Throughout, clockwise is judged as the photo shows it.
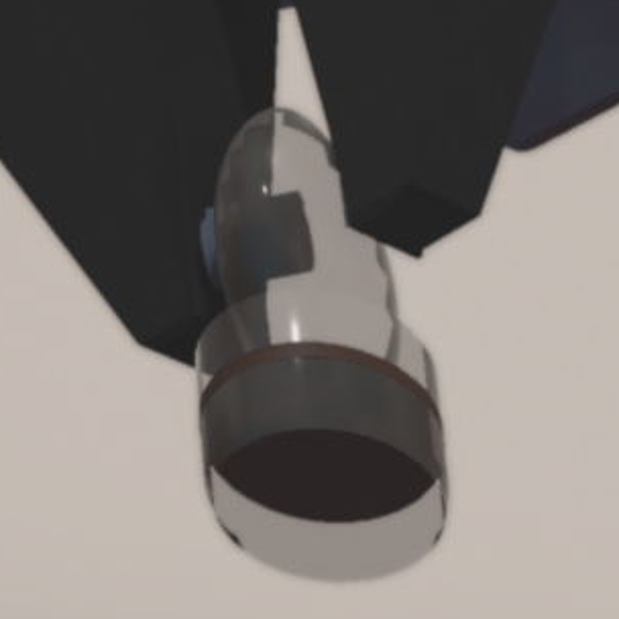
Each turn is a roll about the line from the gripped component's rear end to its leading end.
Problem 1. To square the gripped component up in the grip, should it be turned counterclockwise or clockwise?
counterclockwise
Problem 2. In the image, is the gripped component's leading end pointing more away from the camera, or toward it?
toward
